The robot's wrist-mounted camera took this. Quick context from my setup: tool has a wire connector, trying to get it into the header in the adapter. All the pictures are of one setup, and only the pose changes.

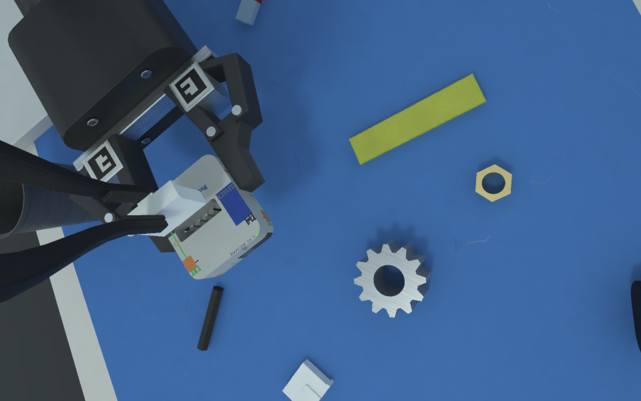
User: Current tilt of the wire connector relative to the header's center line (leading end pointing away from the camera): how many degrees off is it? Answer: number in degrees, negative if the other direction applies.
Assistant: -2
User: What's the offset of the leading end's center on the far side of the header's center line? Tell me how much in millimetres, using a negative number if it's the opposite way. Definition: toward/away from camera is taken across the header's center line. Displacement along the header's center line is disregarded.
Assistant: 0.6
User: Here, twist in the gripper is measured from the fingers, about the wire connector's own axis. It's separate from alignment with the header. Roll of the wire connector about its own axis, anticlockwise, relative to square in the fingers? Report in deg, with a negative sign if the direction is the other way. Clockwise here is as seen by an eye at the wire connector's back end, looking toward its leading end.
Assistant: 0
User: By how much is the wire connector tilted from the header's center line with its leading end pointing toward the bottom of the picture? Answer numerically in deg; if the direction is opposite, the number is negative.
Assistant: 2

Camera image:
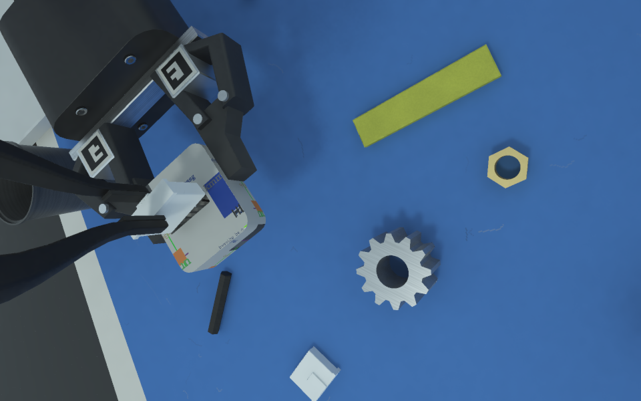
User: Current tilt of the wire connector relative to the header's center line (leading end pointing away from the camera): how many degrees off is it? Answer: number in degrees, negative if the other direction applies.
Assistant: -1
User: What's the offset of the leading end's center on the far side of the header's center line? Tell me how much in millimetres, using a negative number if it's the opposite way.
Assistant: -2.3
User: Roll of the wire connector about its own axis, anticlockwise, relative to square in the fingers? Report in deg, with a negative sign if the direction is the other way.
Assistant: 7
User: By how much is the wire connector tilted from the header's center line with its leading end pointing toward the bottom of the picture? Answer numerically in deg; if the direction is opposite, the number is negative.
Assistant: -2

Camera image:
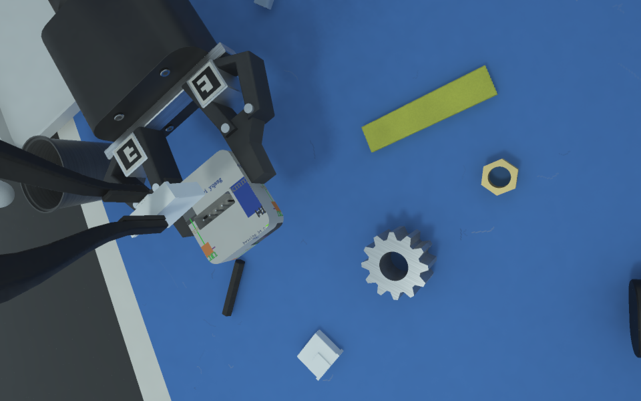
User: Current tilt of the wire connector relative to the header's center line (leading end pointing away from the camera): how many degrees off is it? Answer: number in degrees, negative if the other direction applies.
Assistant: 1
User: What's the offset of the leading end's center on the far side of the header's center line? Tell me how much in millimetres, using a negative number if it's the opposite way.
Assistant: -4.1
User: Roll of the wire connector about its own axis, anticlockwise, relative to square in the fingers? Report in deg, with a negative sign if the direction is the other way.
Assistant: 0
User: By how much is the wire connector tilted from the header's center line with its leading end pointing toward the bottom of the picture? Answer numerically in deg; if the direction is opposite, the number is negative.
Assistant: -4

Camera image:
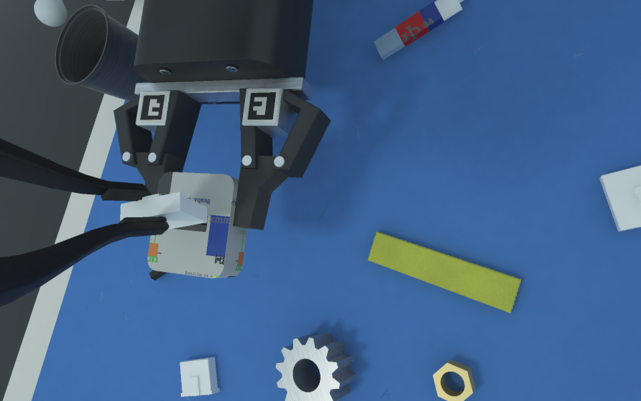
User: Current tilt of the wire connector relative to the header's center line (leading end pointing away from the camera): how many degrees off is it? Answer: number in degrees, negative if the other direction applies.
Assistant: 1
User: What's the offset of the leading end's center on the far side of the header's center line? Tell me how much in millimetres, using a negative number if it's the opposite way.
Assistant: -6.1
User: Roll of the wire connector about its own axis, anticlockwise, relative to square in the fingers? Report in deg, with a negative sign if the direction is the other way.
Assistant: -26
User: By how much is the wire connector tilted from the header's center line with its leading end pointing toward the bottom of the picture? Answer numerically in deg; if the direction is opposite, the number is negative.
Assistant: 7

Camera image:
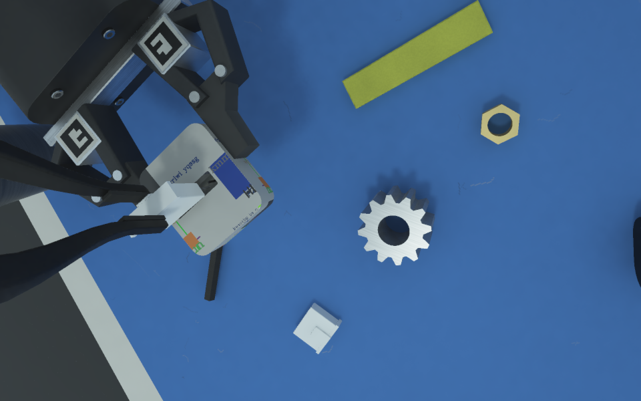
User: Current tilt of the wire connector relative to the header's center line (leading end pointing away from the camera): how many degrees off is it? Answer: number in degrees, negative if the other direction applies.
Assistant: -2
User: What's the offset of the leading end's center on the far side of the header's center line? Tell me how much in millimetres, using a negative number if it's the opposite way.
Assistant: 6.1
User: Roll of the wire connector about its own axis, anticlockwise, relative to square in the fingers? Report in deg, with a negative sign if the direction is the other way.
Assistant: 0
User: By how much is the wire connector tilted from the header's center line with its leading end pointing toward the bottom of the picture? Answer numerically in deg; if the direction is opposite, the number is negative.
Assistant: 6

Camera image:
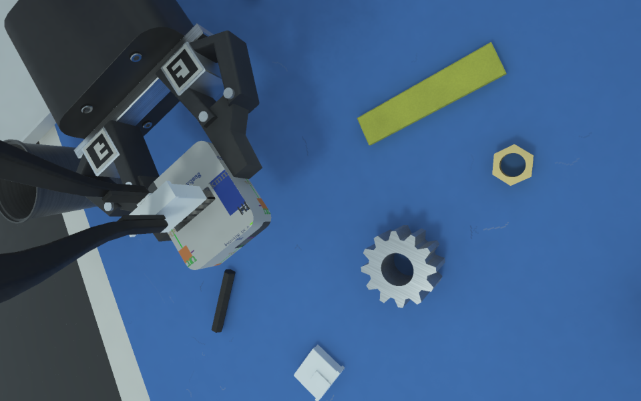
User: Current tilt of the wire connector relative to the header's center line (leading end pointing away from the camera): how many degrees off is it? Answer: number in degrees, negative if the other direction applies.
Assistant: 0
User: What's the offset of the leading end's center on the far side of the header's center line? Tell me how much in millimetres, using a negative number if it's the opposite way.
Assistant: 0.0
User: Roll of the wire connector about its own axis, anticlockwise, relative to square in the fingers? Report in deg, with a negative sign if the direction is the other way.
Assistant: 0
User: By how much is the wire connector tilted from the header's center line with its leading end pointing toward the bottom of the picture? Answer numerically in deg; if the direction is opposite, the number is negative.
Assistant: 0
